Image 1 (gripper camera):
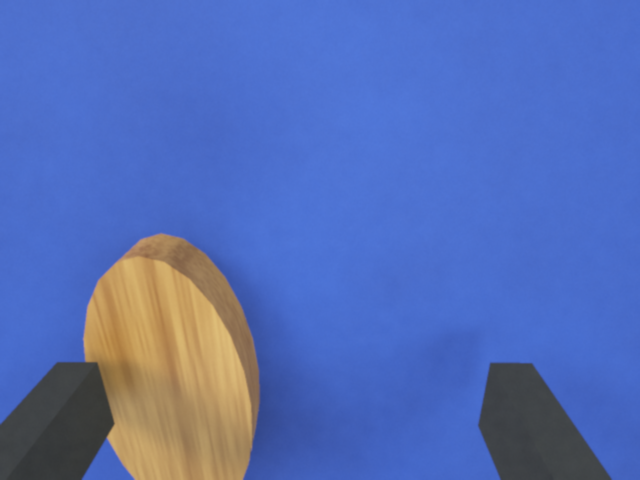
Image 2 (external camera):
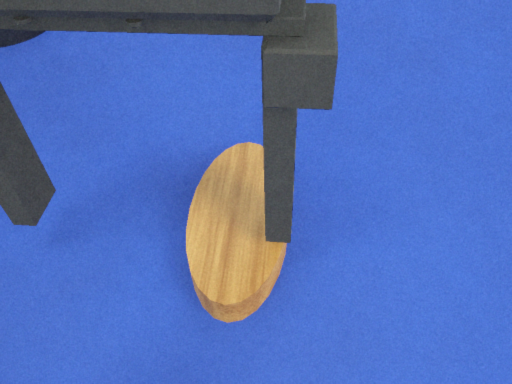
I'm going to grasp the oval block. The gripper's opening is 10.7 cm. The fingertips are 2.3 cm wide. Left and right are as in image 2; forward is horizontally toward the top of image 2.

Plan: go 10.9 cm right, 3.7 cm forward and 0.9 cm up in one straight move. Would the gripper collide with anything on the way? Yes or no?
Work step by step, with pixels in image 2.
Path of the gripper's tip: (155, 216) to (375, 144)
Height above the table: 2.0 cm to 2.9 cm
Nothing is in the way.
Answer: No
